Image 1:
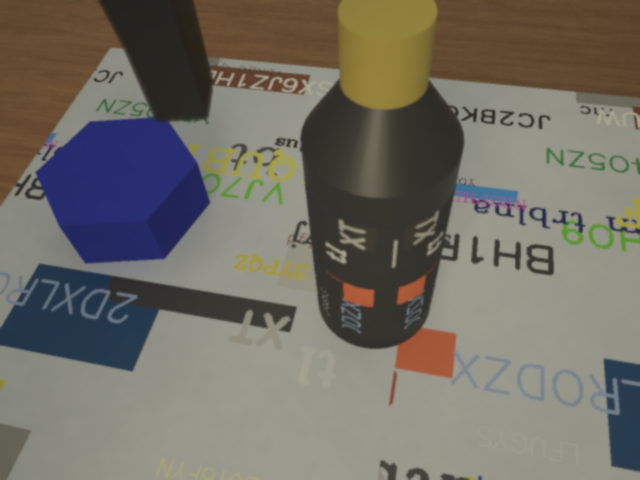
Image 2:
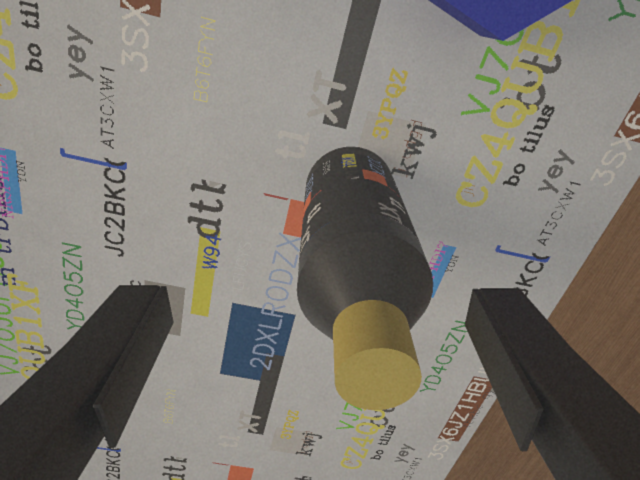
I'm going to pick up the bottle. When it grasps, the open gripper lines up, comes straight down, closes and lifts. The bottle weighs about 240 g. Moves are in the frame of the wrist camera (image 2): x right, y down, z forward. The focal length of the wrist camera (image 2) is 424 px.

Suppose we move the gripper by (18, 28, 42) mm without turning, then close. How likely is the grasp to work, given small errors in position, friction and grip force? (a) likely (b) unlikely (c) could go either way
a

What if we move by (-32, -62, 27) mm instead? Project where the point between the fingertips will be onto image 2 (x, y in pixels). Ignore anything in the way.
(208, 80)
